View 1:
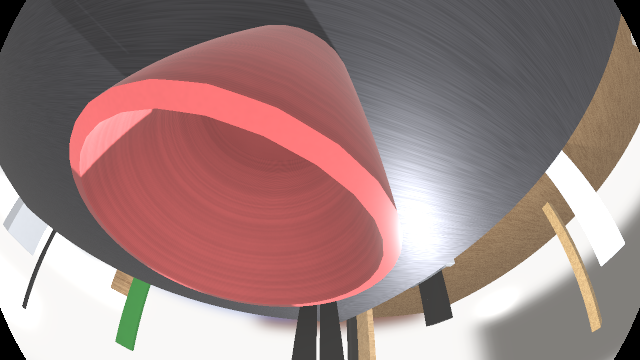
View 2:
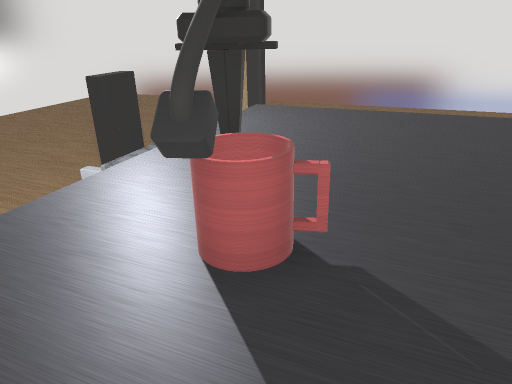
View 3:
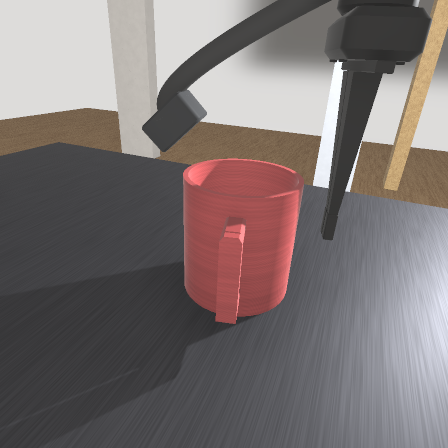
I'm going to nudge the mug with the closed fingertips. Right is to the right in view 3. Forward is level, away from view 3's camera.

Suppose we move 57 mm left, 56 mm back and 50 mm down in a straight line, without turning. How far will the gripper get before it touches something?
About 43 mm
